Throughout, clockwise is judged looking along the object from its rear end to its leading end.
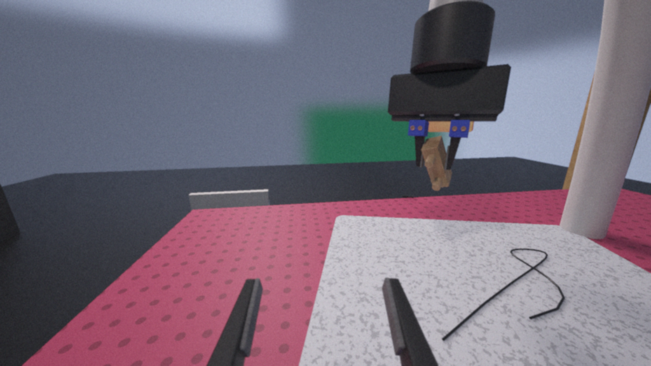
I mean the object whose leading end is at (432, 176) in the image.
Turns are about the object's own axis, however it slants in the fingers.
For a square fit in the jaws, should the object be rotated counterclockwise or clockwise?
counterclockwise
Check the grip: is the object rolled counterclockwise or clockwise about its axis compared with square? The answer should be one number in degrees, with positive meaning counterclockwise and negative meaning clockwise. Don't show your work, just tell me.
-16
